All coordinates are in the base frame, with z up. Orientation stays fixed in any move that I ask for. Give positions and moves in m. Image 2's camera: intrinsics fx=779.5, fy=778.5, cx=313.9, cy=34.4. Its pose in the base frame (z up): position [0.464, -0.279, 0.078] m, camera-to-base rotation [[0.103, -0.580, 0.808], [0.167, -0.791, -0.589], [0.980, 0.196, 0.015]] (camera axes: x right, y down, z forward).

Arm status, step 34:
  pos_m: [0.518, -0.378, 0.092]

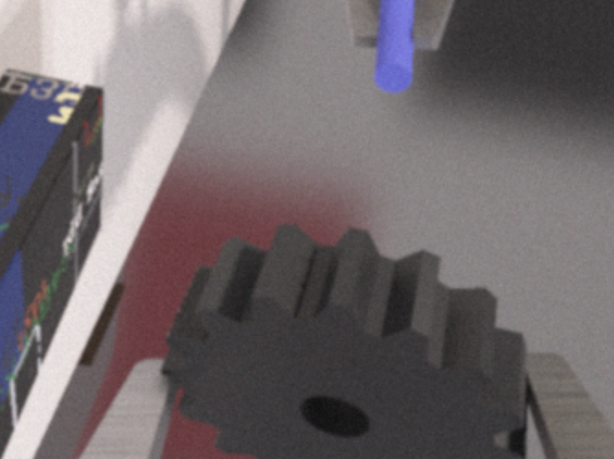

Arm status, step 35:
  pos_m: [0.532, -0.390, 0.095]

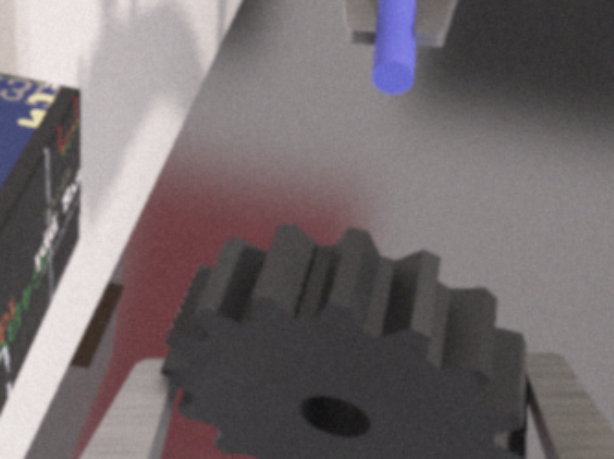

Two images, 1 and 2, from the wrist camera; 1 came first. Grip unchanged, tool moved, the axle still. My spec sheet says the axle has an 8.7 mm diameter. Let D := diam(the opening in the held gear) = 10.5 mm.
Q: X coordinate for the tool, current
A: 0.532 m
